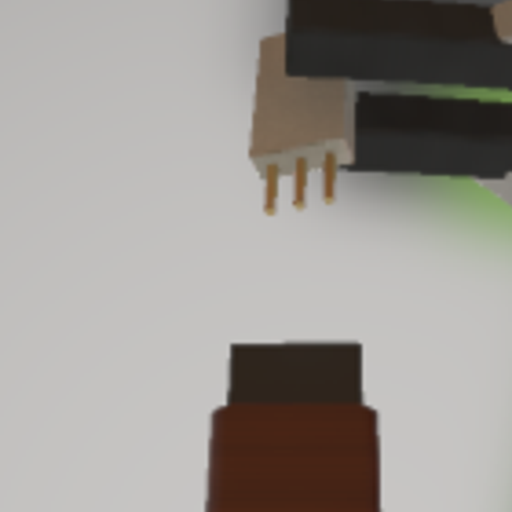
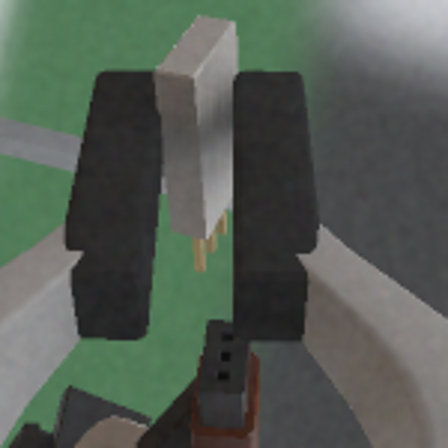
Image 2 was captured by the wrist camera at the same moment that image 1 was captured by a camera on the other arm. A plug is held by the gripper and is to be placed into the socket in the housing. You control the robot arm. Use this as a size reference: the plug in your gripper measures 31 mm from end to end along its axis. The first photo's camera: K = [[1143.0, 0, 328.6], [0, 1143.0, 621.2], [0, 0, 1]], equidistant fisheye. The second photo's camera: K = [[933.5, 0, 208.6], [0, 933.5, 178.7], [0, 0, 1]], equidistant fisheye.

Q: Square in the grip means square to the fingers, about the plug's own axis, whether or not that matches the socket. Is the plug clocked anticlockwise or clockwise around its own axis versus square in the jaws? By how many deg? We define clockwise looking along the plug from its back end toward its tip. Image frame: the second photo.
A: 21° clockwise

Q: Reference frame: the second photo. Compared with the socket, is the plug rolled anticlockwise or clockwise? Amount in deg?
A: 17° clockwise

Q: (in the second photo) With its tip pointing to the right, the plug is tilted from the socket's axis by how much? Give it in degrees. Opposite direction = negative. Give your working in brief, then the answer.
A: Tip at [211, 249]
30 mm back along its center line: [196, 49]
If it were straight, that would be at [203, 45]
The difference has a component of 7.1 px to the left
At about 9.52 px/mm, that's 7.1 / 9.52 = 0.7 mm
Its back end leans asin(0.7 / 30) = 1° that way, so its tip points to the right
Answer: 1

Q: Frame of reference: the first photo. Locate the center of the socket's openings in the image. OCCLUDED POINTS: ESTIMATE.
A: [296, 361]

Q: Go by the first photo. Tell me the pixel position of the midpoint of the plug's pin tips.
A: [299, 206]

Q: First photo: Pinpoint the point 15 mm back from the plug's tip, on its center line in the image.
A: [304, 118]

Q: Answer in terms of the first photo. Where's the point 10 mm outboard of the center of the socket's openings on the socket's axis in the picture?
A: [298, 287]

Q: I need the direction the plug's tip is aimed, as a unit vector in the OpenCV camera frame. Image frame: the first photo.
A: [-0.02, 0.93, -0.38]

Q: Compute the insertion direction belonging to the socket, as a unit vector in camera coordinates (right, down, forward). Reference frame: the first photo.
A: [0.00, 0.92, -0.40]

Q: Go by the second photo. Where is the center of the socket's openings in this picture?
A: [225, 355]

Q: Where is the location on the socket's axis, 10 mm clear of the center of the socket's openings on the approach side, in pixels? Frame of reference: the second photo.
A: [223, 308]

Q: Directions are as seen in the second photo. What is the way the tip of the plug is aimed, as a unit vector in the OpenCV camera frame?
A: [0.05, 0.75, 0.66]

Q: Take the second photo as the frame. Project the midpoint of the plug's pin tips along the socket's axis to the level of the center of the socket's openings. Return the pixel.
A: [215, 355]

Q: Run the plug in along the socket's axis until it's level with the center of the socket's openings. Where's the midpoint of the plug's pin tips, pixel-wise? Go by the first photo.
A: [296, 353]
